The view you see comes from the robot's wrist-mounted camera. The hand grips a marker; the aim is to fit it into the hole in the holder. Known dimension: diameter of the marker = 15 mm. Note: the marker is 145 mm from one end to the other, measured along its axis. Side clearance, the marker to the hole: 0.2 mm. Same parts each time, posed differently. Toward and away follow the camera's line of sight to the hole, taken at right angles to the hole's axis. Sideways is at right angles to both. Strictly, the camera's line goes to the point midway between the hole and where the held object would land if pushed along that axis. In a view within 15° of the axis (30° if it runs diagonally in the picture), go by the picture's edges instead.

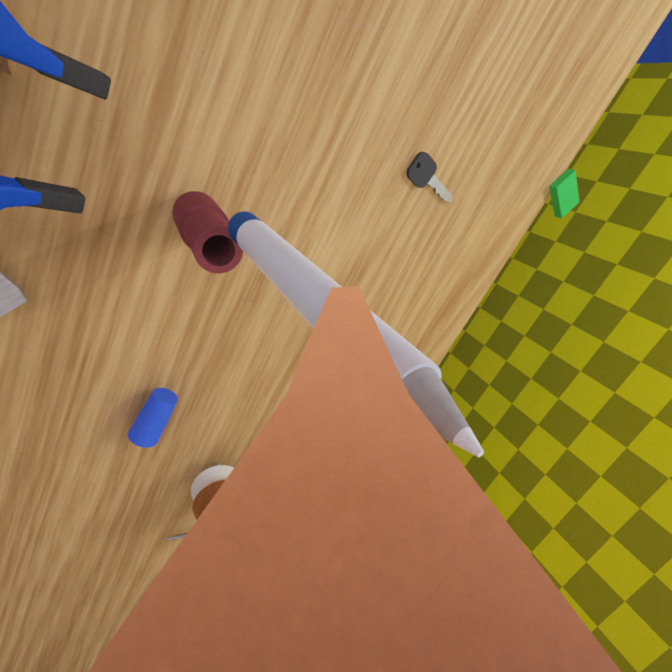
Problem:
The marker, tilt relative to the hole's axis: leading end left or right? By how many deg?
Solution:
3 degrees left
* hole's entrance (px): (219, 251)
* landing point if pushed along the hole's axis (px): (241, 224)
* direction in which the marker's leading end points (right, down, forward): [-0.48, -0.50, 0.73]

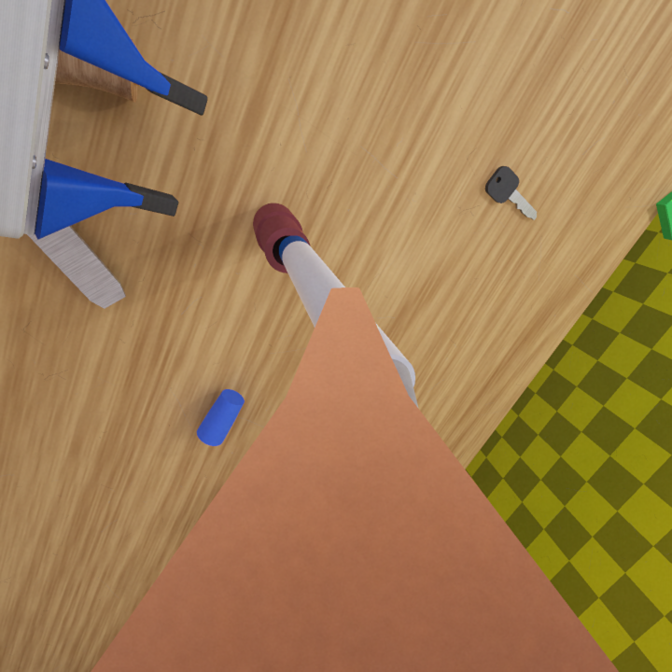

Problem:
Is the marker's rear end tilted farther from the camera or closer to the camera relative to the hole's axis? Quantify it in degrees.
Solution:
2 degrees closer
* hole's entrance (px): (288, 251)
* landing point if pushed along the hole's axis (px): (293, 250)
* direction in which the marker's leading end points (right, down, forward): [-0.25, -0.42, 0.87]

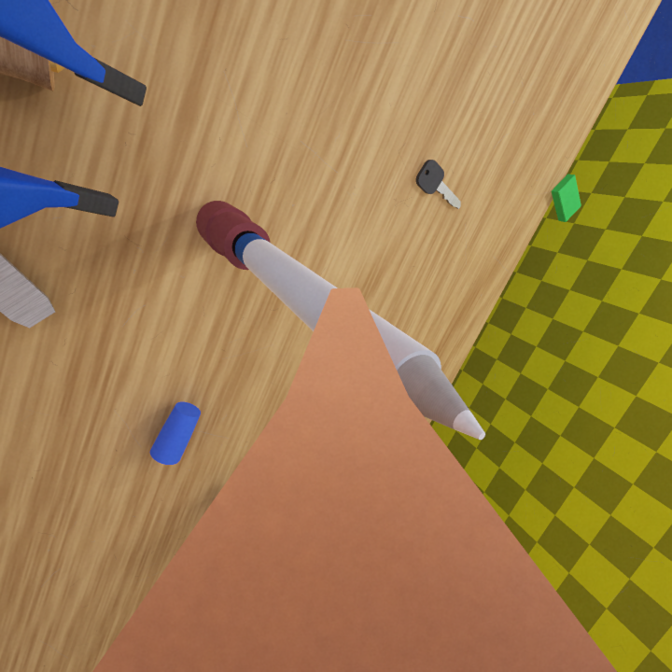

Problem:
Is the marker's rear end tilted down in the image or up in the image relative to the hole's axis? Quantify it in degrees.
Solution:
0 degrees

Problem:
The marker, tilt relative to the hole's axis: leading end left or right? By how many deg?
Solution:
0 degrees
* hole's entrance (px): (248, 246)
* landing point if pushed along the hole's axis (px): (248, 246)
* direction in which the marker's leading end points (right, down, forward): [-0.46, -0.41, 0.79]

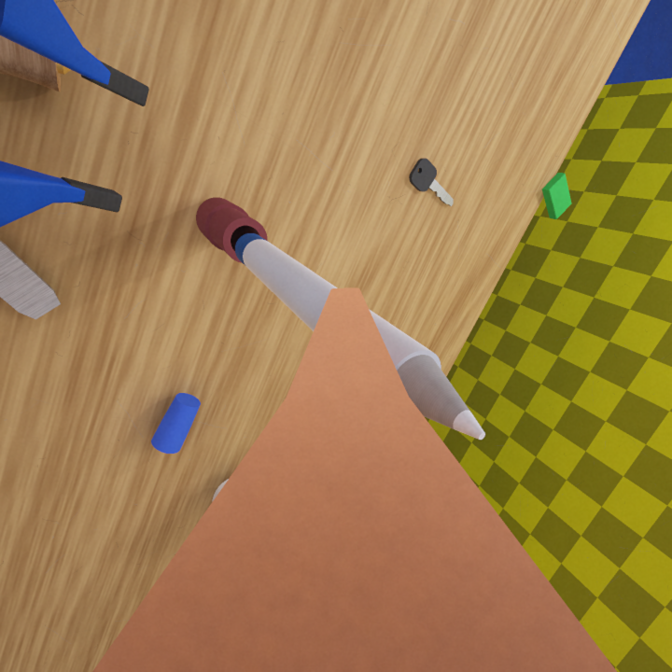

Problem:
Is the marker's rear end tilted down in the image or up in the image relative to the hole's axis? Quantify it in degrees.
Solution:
0 degrees

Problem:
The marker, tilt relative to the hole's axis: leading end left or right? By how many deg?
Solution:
0 degrees
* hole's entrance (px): (245, 241)
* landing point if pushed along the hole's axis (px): (242, 242)
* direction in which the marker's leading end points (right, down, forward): [-0.46, -0.41, 0.79]

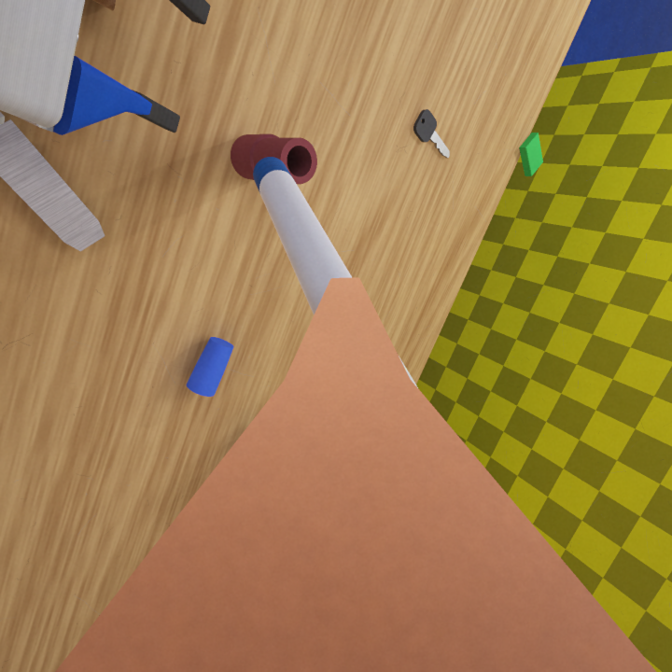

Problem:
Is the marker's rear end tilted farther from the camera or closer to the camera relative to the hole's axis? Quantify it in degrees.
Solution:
12 degrees closer

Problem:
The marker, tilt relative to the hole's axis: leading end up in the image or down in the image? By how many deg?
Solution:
21 degrees up
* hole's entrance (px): (299, 161)
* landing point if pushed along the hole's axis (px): (241, 169)
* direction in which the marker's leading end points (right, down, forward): [-0.33, -0.69, 0.64]

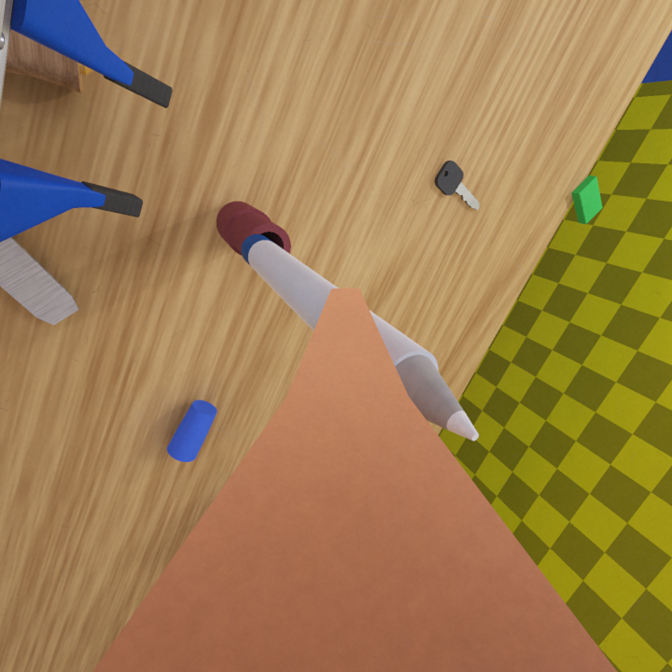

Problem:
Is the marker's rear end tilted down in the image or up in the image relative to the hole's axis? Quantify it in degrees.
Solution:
1 degree up

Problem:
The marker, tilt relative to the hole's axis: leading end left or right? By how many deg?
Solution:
0 degrees
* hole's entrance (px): (268, 247)
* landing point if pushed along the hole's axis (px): (256, 249)
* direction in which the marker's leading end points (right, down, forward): [-0.43, -0.41, 0.80]

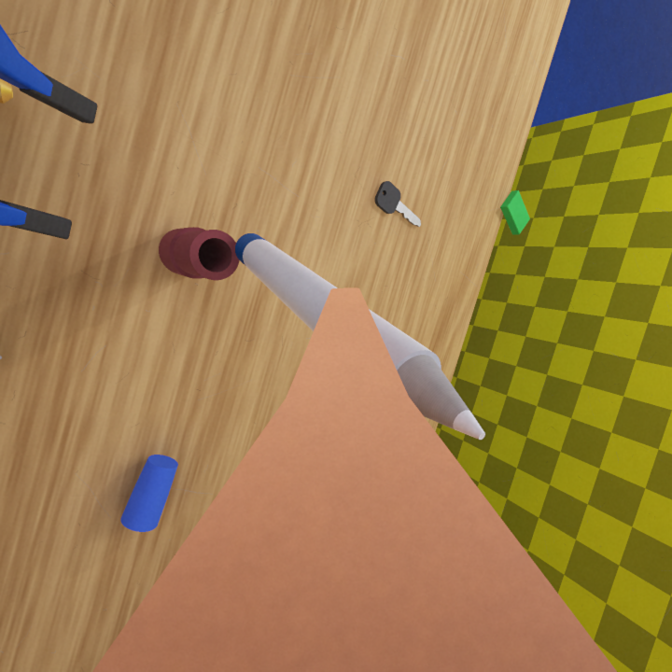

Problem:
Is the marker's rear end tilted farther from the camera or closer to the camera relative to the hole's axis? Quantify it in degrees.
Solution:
5 degrees closer

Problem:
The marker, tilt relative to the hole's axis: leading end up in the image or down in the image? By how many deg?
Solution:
12 degrees up
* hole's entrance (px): (215, 255)
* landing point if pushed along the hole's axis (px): (248, 248)
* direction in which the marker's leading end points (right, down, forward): [-0.46, -0.41, 0.79]

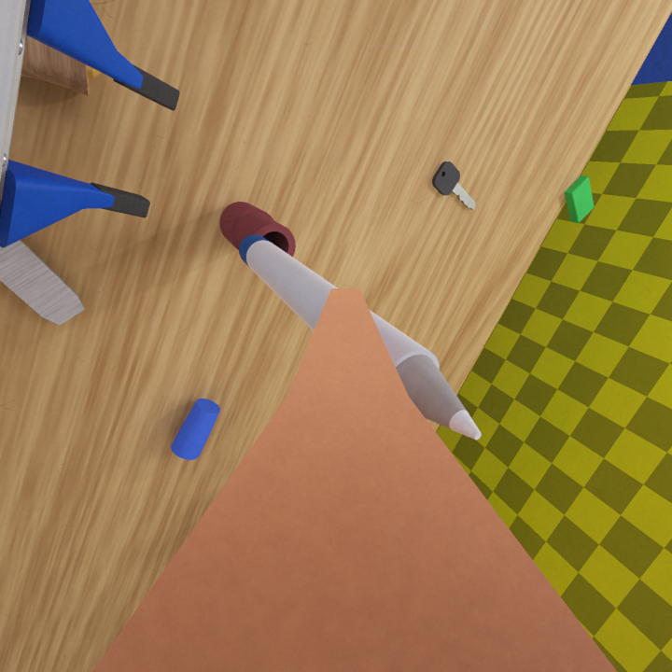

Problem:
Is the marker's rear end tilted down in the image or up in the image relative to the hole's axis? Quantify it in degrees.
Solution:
0 degrees

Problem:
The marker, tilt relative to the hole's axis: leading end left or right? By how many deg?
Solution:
0 degrees
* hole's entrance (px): (274, 247)
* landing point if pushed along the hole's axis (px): (252, 248)
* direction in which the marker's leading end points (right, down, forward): [-0.44, -0.41, 0.80]
